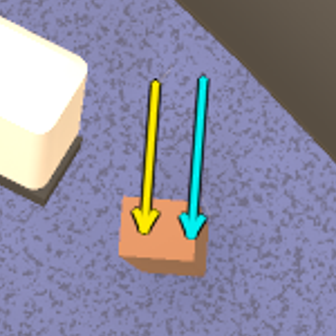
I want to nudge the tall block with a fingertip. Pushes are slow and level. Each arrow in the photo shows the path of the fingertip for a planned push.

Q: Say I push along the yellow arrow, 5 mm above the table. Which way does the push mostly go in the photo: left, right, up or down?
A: down

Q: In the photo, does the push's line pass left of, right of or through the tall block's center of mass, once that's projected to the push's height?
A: Left of it

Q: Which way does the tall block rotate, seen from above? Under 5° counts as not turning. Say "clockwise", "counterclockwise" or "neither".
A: counterclockwise
